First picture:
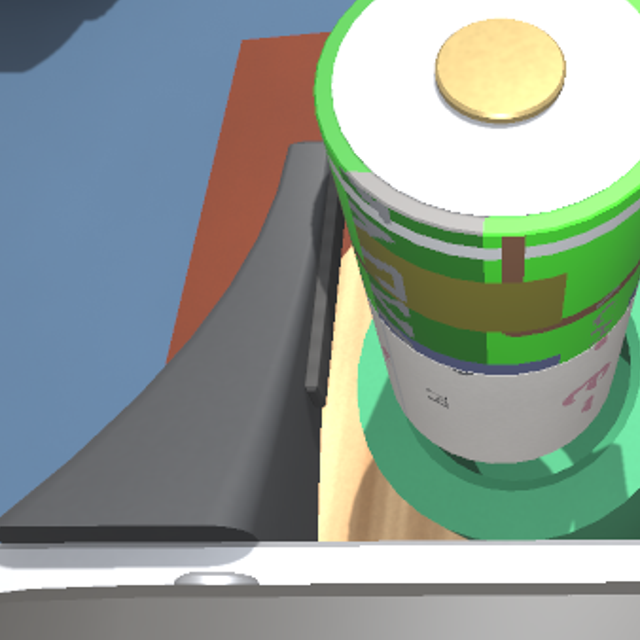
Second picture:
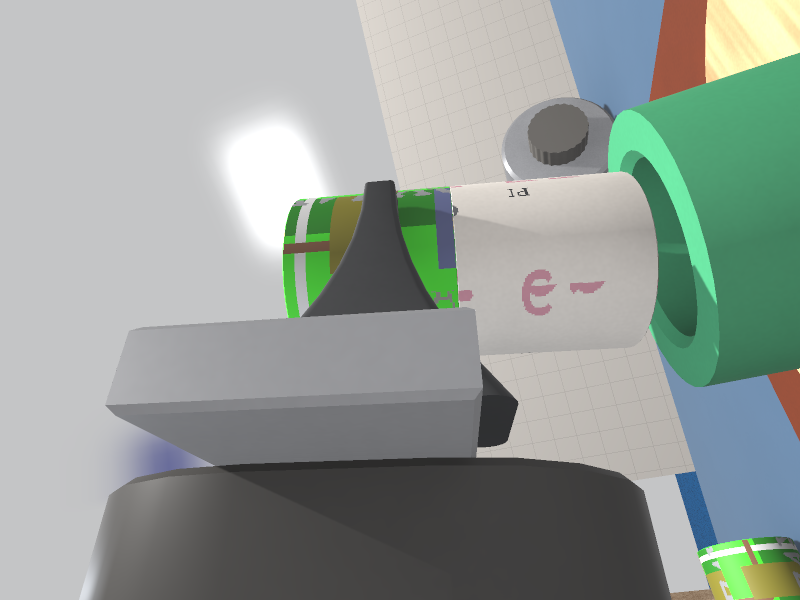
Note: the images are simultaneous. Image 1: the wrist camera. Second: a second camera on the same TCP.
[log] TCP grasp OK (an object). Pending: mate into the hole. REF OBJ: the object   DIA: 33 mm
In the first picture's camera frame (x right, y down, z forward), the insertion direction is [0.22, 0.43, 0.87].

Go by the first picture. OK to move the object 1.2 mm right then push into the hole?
No. Swing the object's rear end 13.1° left and 5.0° toward the bottom of the picture, pivoting on its tip. Then make that move, and push it straight in.
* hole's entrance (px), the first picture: (517, 364)
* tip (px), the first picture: (501, 352)
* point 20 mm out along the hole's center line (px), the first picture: (484, 318)
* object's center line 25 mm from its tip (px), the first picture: (501, 270)
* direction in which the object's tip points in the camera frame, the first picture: [-0.01, 0.52, 0.86]
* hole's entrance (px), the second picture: (652, 250)
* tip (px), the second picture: (621, 260)
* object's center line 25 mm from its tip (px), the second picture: (488, 269)
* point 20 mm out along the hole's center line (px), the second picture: (543, 278)
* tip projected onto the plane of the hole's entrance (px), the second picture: (651, 252)
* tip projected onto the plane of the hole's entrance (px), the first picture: (509, 363)
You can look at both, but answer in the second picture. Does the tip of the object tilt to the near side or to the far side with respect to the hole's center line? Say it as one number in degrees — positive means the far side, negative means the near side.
8.9
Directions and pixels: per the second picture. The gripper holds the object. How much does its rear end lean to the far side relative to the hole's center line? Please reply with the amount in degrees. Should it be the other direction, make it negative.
-8.9
